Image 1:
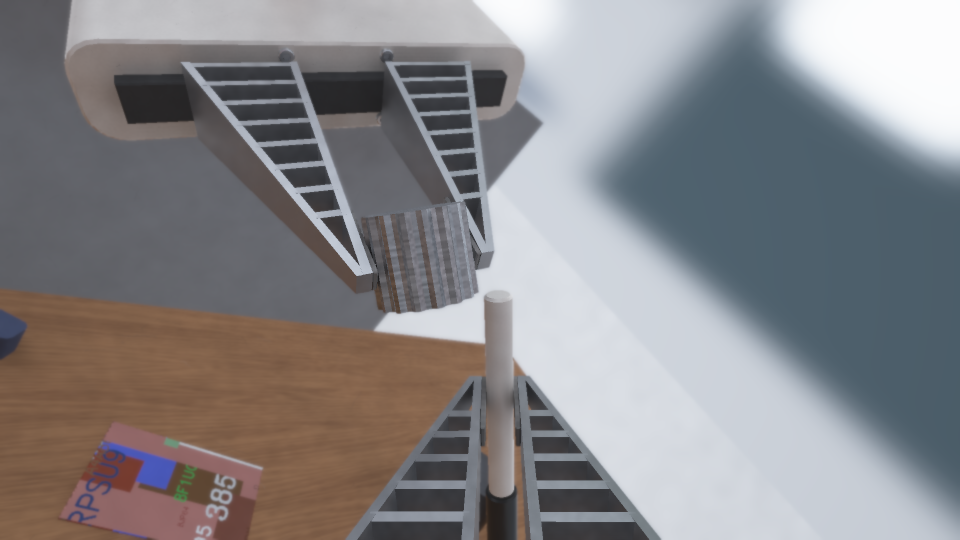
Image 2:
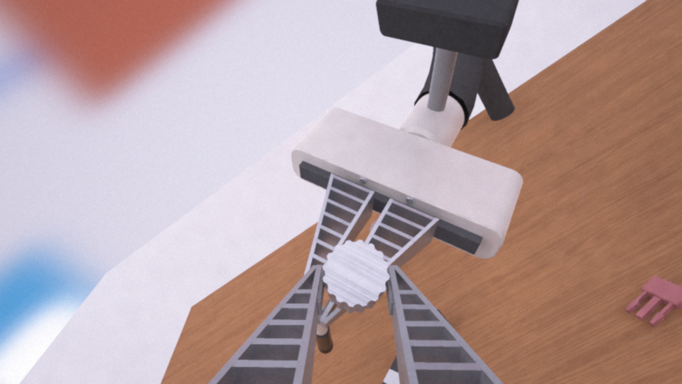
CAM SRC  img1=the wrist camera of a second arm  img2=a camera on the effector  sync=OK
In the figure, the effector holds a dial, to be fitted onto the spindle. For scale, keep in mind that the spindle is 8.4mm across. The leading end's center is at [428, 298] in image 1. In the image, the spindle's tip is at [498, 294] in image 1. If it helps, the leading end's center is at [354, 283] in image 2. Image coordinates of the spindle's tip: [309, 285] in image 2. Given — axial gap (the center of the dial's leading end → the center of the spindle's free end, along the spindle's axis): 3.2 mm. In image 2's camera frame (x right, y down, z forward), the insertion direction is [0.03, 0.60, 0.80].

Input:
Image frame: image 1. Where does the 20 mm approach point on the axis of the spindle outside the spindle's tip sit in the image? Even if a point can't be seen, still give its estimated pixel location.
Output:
[497, 226]

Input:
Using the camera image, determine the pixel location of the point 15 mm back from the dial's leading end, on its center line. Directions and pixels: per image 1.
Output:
[419, 243]

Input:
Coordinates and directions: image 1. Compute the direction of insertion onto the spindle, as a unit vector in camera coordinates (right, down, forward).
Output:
[0.03, 0.94, 0.34]

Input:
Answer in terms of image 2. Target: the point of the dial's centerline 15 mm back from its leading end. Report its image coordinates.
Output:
[355, 276]

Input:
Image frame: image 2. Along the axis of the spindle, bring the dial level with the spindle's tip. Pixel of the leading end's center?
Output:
[354, 285]

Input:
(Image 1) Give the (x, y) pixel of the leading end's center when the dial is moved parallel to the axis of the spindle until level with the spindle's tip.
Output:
[429, 310]

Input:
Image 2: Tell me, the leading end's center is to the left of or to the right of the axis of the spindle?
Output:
right

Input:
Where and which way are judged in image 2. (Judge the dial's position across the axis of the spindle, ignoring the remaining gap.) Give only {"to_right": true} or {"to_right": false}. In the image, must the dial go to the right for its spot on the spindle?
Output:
{"to_right": false}

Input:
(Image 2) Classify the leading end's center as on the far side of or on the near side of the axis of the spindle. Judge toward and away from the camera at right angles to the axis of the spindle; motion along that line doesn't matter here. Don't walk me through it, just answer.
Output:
near side

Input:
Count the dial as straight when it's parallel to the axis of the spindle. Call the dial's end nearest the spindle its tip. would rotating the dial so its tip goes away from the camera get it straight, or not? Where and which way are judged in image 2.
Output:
no

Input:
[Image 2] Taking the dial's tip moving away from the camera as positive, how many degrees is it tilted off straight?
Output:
12.0°

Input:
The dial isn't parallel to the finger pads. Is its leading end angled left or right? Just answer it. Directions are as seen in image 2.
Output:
left
